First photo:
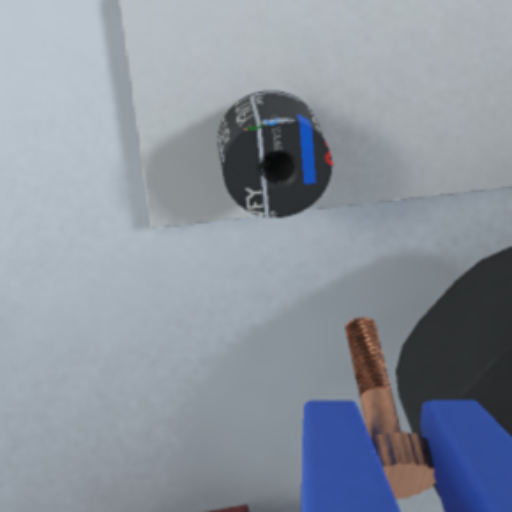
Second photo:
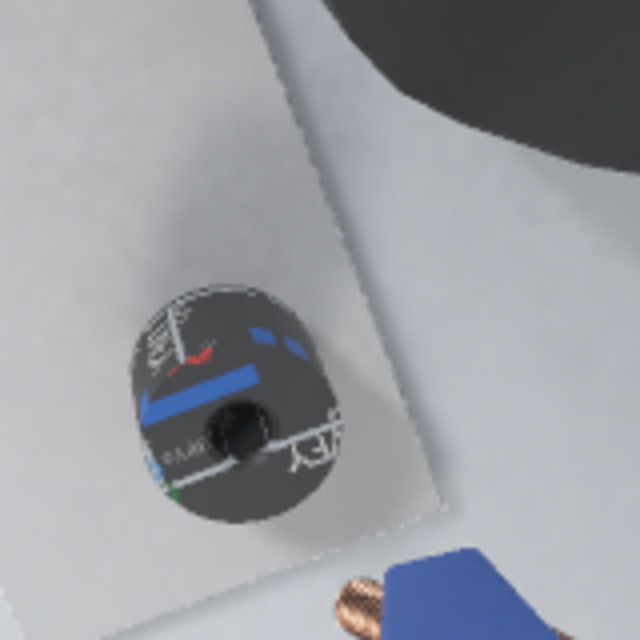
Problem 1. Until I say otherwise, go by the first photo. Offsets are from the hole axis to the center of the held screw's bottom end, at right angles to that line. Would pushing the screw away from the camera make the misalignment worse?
Yes
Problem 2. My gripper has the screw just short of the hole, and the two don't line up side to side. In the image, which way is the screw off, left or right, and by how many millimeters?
Right, 4.2 mm
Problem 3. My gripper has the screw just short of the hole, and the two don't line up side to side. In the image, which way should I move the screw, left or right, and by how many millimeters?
Left, 4.2 mm
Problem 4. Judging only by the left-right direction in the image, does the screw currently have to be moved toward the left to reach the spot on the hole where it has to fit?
Yes
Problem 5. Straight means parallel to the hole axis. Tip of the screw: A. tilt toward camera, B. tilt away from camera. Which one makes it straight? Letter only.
B
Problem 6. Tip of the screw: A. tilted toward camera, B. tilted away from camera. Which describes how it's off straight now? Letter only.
A
